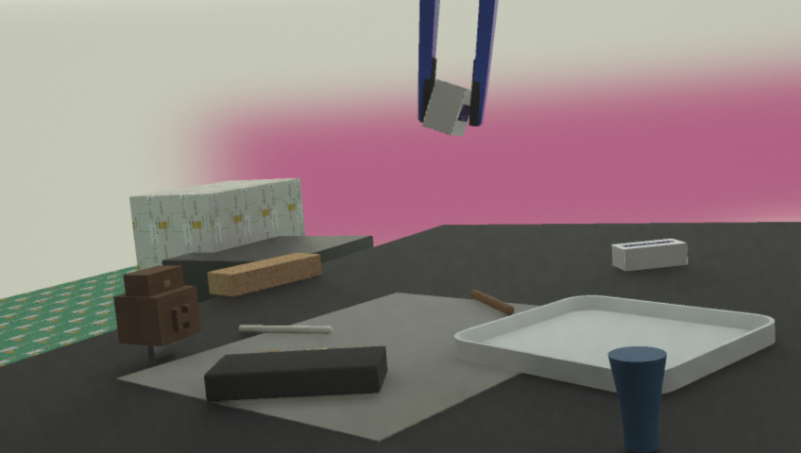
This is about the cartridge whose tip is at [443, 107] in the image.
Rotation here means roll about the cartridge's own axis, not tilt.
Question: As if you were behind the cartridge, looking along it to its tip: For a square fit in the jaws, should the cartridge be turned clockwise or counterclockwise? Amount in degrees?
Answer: 14° clockwise
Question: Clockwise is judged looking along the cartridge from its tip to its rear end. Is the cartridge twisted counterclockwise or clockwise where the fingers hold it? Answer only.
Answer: clockwise
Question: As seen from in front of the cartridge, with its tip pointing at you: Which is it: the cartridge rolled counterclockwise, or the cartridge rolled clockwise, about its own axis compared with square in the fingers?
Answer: clockwise
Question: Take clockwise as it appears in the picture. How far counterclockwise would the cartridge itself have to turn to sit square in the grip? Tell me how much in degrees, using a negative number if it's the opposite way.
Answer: 14
